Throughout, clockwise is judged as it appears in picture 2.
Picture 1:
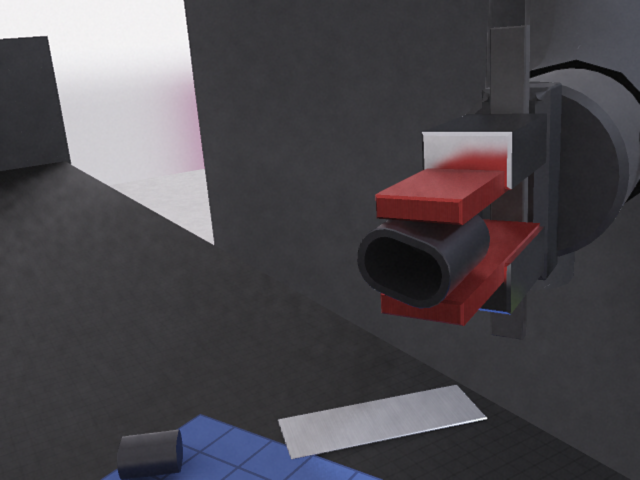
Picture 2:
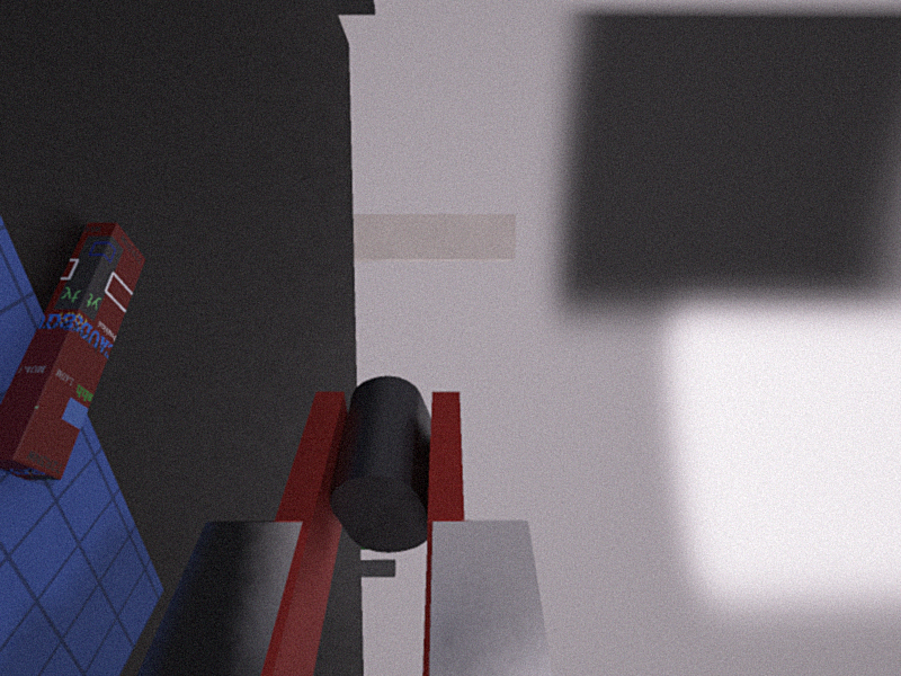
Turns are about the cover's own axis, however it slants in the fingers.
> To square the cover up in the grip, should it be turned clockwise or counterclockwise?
Clockwise
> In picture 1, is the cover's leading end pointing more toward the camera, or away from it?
Toward
